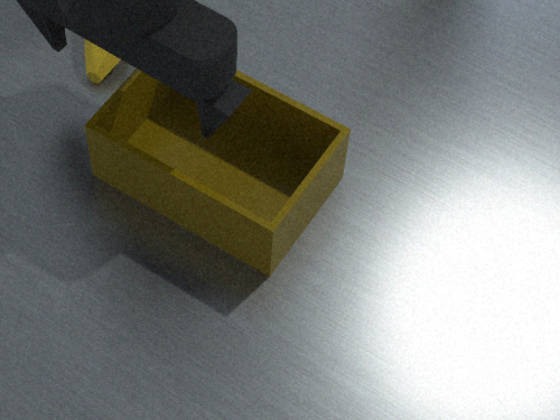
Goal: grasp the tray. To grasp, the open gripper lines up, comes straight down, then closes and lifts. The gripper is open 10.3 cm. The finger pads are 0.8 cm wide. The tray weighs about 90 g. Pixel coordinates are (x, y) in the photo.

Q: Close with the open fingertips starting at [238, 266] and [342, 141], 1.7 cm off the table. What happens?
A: It's held firmly, and lifts cleanly.
